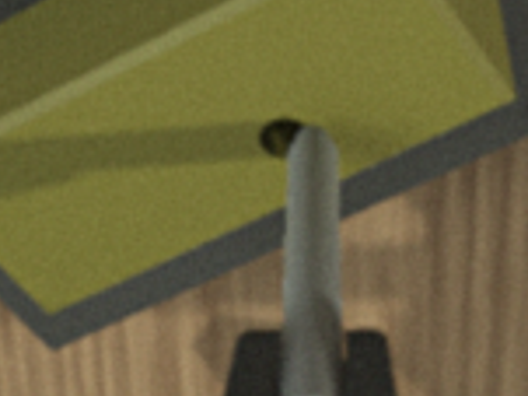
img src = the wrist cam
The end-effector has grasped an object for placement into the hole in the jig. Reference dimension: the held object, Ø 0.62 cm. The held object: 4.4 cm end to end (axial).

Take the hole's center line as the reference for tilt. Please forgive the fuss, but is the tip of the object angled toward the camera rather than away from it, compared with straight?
No
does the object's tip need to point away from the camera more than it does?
no
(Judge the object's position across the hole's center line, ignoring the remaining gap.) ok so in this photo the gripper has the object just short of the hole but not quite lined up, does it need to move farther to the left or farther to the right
farther to the left
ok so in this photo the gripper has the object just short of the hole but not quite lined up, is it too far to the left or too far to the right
too far to the right
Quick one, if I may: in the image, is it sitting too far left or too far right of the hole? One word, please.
right
